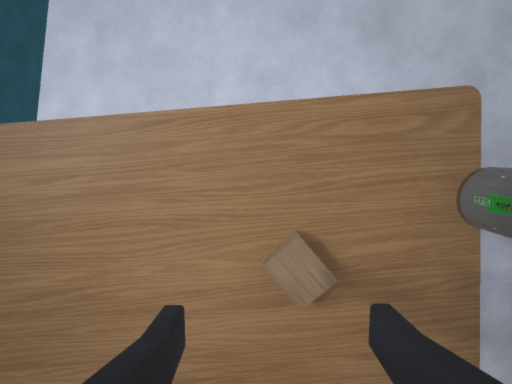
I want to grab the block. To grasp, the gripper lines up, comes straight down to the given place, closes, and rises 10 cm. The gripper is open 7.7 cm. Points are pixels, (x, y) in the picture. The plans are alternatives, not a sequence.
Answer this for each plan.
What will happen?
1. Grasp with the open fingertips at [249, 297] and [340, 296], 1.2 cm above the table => It slips out as the fingers close.
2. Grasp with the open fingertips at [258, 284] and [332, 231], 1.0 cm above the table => It's held firmly, and lifts cleanly.
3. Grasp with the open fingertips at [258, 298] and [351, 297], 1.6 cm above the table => It slips out as the fingers close.
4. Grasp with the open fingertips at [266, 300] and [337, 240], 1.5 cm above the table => It's held firmly, and lifts cleanly.
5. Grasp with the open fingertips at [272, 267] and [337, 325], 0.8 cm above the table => A finger hits the block on the way in.
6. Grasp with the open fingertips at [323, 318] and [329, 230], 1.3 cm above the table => It slips out as the fingers close.
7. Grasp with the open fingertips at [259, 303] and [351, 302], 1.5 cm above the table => It slips out as the fingers close.
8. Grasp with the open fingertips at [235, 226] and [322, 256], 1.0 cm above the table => A finger hits the block on the way in.
